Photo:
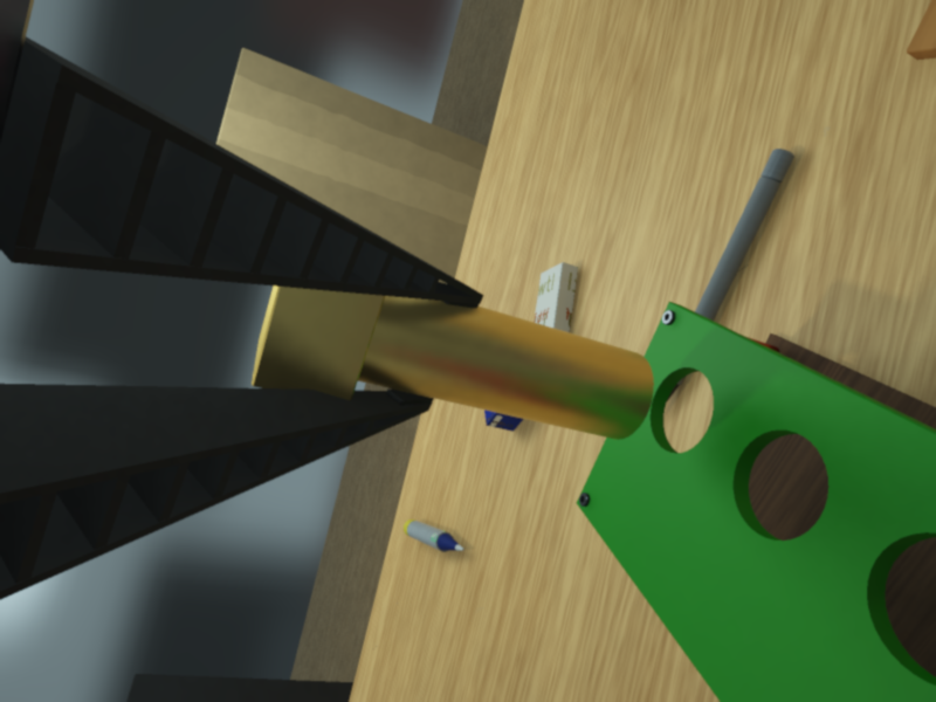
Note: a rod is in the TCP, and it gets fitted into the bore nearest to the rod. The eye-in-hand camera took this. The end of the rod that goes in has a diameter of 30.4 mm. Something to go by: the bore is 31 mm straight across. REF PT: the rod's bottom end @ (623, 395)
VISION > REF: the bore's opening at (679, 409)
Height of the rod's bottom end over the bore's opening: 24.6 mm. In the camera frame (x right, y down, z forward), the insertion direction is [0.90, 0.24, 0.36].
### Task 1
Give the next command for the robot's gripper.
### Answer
It's lined up and straight, so guide it straight in.
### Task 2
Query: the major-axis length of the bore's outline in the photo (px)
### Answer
87 px
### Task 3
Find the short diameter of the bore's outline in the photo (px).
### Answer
61 px
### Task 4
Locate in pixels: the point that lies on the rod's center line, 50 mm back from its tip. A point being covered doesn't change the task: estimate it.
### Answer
(492, 361)
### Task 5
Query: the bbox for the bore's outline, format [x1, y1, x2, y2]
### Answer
[650, 367, 713, 452]
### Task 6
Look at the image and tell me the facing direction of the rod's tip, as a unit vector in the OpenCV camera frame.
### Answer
[0.90, 0.24, 0.35]
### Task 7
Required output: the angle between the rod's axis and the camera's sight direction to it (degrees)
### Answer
54 degrees
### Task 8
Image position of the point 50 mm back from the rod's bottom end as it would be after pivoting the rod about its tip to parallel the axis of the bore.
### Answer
(492, 361)
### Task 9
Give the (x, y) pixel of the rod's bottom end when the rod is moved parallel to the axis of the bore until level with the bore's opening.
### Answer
(679, 409)
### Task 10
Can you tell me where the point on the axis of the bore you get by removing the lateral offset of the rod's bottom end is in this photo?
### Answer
(623, 395)
